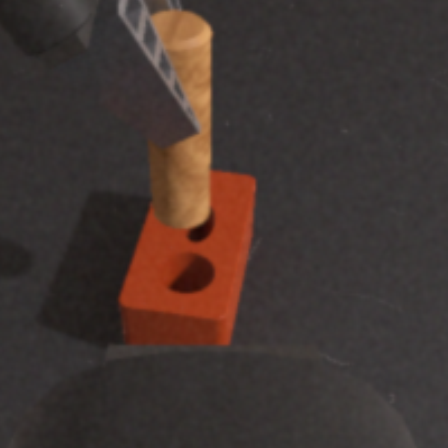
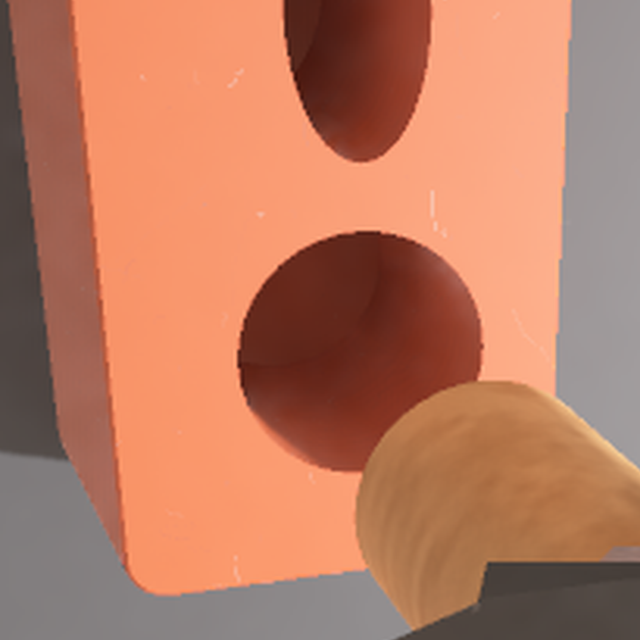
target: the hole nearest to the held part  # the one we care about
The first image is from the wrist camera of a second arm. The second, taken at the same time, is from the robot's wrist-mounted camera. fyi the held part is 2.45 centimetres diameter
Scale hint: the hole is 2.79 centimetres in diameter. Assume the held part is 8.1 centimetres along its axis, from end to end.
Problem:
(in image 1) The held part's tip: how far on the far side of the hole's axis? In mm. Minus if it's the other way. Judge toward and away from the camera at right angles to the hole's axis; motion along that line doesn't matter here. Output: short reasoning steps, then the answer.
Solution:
Image 1: tip at (181, 213), hole at (186, 272)
Image 2: tip at (474, 495), hole at (364, 356)
Let g be the gap along the axis, d the offset away from image 1's camera, and s the offset to the right in image 1
s ≈ -1.4 mm
In image 1 it looks 25.4 mm out along the axis: 0.71 g + 0.7 d = 25.4
In image 2 it looks 16.0 mm out along the axis: 0.44 g - 0.79 d + 0.43 s = 16.0
Solving: g = 36.5 mm, d = -0.7 mm
=> -0.7
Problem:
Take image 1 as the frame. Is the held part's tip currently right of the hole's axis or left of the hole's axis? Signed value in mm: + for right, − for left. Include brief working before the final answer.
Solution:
Tip at (181, 213), hole at (186, 272)
Gap along the axis ≈ 36.4 mm
Pushed straight in, it lands at (183, 273)
Its miss has a component of 2.9 px left
Scale that way ≈ 2.1 px/mm
Offset = 2.9 / 2.1 = 1.4 mm
=> -1.4
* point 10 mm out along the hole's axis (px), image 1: (185, 256)
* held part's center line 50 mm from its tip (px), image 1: (178, 108)
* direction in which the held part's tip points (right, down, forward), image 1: [-0.03, 0.57, 0.82]
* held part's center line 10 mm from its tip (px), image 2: (514, 539)
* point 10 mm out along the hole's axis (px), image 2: (394, 387)
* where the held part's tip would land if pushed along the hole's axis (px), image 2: (354, 366)
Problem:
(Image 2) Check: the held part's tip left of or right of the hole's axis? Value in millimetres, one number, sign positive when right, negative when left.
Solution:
-1.3
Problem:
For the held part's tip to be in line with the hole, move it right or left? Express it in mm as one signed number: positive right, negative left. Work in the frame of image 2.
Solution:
1.3
